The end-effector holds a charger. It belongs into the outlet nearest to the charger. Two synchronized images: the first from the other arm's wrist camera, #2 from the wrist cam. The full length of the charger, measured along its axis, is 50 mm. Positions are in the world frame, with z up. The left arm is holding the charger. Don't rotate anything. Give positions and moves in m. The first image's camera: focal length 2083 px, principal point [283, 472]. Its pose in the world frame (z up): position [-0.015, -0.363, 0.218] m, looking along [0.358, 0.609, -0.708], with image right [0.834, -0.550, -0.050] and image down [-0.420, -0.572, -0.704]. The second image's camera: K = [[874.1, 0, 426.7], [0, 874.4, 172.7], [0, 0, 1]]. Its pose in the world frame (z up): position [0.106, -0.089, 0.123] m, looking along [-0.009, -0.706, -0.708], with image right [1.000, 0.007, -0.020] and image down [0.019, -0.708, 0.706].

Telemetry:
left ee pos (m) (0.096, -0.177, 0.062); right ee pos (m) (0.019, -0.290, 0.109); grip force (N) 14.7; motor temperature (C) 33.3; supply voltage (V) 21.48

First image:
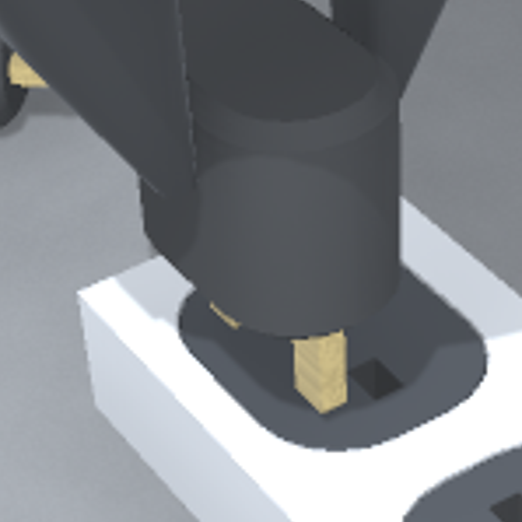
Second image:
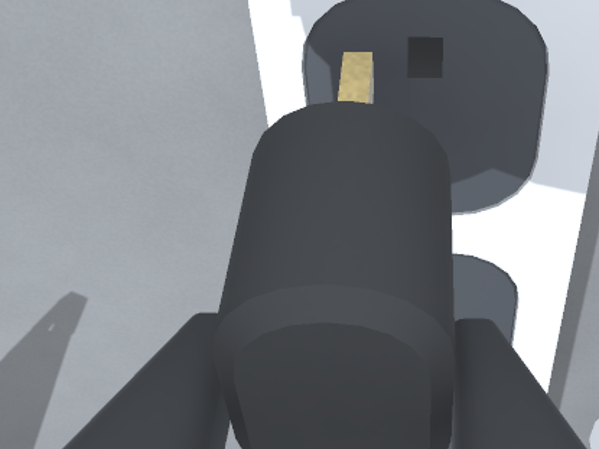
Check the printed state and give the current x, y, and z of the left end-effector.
(0.096, -0.177, 0.062)

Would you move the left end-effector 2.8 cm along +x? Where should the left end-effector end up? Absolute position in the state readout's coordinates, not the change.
(0.124, -0.177, 0.062)
